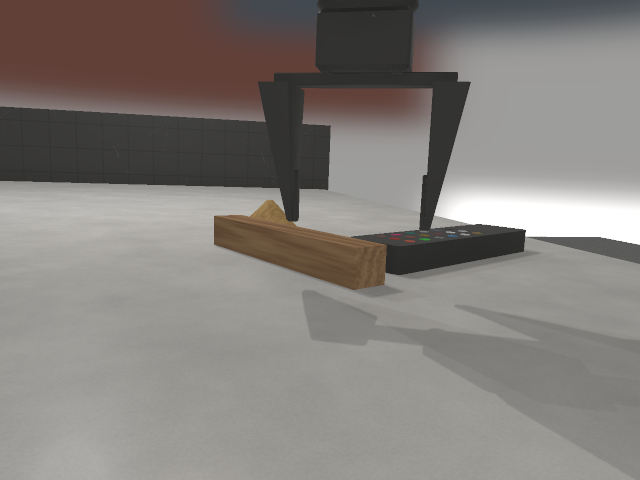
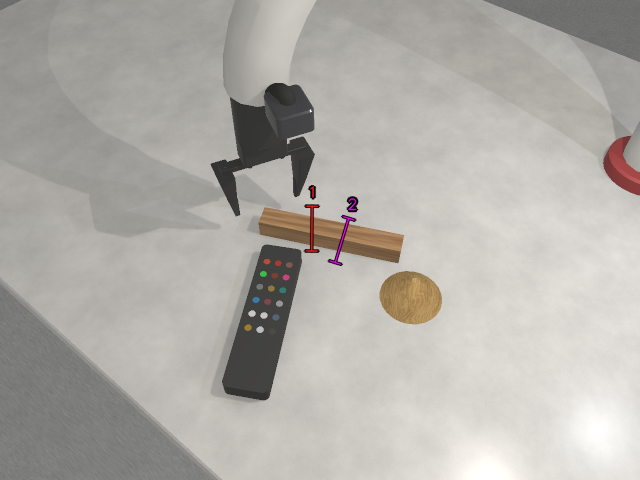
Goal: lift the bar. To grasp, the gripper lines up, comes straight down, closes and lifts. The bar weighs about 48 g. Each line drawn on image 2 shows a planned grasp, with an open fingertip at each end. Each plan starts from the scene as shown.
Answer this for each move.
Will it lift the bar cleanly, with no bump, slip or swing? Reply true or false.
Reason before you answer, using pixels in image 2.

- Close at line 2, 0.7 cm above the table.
Open fingertips: [335, 262] and [348, 218]
Way in: clear.
The fingers overlap it by 1.5 cm from their tips.
Width at the pads: 2.2 cm
Once gripped, the pads press on it head-on.
Weight: about 48 g
Center of mass: [330, 234], 1.4 cm horizontally from the middle of where it's gripped
The pads can hold that.
Answer: true

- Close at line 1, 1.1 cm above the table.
Open fingertips: [312, 206] and [311, 250]
Way in: clear.
The fingers overlap it by 1.1 cm from their tips.
Width at the pads: 2.4 cm
Once gripped, the pads press on it about 15° from head-on.
Weight: about 48 g
Center of mass: [330, 234], 2.1 cm horizontally from the middle of where it's gripped
The pads can hold that.
Answer: true
